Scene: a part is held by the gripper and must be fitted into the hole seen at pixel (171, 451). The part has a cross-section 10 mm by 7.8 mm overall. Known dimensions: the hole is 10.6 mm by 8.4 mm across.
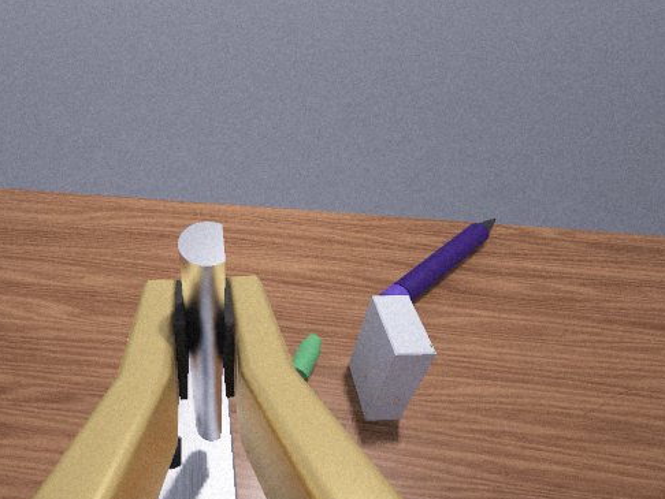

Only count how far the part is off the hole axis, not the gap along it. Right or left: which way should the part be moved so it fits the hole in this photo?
left
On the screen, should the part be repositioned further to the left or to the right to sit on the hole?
It should be repositioned further to the left.
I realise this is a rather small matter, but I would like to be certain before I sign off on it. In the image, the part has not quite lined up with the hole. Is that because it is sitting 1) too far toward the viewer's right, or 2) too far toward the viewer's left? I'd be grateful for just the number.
1
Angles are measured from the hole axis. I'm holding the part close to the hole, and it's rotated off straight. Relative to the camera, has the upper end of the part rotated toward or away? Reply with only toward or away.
toward
